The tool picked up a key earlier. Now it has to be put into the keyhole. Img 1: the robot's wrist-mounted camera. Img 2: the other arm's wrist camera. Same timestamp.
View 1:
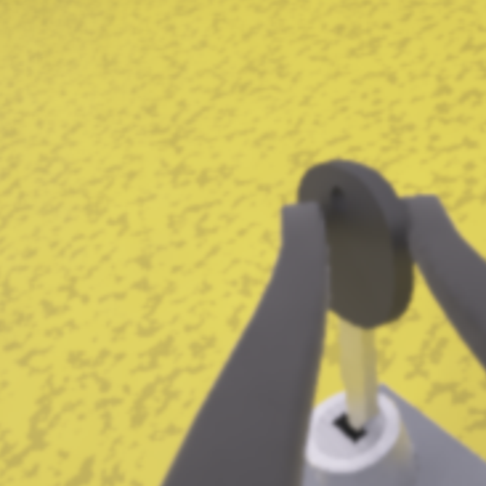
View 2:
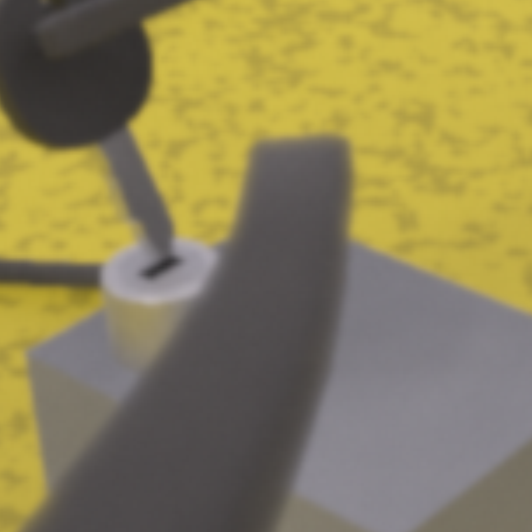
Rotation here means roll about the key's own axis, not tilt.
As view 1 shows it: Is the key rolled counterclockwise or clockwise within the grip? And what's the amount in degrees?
Counterclockwise, 32 degrees

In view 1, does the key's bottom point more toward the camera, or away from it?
Away

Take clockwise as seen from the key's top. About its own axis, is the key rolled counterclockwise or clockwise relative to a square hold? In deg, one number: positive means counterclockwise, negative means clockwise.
32
